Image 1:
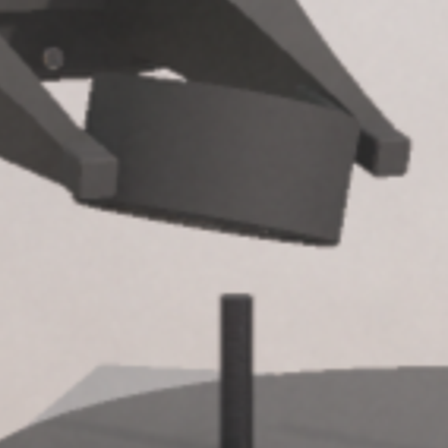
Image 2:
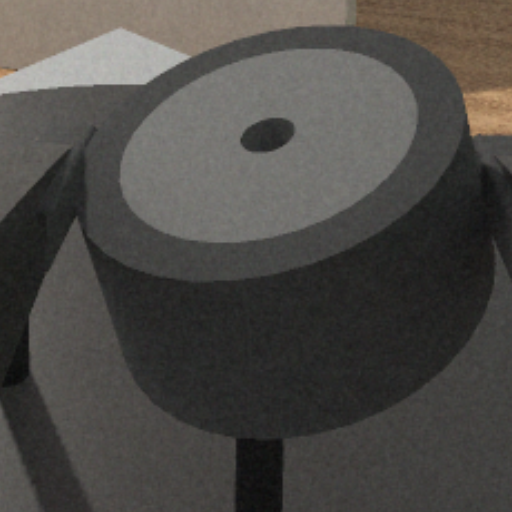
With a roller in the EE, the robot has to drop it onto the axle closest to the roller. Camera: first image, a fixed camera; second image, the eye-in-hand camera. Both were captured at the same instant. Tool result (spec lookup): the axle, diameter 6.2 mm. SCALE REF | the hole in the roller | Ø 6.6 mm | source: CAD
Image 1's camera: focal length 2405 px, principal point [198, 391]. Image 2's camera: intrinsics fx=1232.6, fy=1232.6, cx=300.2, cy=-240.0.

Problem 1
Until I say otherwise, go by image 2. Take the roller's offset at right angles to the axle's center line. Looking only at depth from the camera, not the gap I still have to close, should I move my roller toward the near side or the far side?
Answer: Toward the far side.
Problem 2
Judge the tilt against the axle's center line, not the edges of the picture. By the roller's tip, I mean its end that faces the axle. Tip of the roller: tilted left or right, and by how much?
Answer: Right by 14°
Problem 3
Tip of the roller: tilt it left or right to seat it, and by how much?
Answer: Left by 14°
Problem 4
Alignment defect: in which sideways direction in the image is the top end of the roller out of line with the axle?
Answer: Left
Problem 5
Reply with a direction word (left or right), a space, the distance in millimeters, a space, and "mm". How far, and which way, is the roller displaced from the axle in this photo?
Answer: right 5.4 mm
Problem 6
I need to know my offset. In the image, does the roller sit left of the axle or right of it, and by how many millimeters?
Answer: Right of it, 5.4 mm
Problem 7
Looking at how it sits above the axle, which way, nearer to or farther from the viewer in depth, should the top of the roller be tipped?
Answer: Away from the viewer
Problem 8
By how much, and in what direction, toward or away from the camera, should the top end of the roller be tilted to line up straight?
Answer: 6° away from the camera
